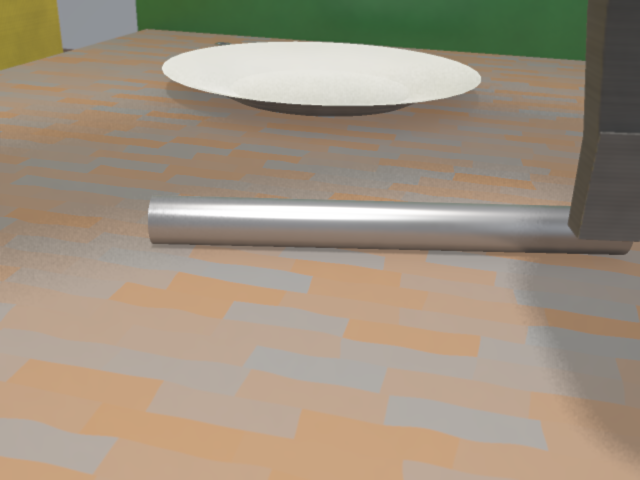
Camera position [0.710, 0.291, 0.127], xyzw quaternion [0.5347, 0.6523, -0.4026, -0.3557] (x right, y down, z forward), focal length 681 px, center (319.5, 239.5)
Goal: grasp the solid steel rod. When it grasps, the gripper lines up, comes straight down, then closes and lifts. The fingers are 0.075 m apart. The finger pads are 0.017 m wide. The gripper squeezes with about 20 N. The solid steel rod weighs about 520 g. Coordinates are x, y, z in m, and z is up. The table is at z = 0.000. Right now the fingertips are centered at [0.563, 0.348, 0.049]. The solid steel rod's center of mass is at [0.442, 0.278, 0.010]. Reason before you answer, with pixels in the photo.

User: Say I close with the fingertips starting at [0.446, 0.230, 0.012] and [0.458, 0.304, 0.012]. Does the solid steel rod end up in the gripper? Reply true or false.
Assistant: Open fingertips: [277, 215] and [451, 244]
Their height above the table: 0.012 m
Way in: a finger hits the solid steel rod at [271, 200].
Answer: false
